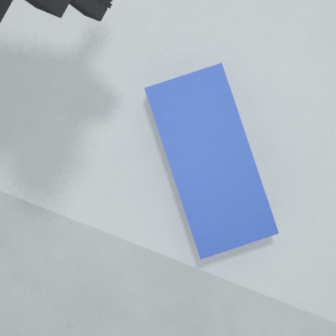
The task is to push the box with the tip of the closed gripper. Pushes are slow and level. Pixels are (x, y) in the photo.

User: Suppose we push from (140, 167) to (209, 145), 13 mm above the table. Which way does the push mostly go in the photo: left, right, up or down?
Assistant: right

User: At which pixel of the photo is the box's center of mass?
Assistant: (210, 160)

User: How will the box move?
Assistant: It slides, and turns clockwise by about 30° (seen from above).
